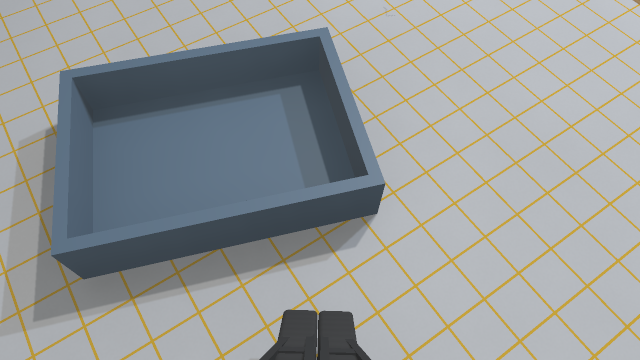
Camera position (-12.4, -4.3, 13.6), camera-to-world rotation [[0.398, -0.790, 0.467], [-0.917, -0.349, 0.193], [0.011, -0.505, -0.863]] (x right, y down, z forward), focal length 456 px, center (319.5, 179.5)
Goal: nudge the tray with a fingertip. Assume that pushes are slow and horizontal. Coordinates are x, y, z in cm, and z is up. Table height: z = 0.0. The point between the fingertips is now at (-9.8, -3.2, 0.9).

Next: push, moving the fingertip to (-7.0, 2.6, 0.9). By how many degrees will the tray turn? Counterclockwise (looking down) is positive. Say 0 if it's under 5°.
-22

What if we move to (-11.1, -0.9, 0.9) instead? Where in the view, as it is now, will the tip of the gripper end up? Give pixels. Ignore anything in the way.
(217, 335)

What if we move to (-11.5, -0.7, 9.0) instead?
(52, 212)

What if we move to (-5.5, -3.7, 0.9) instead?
(384, 204)

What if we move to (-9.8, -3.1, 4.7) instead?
(314, 283)
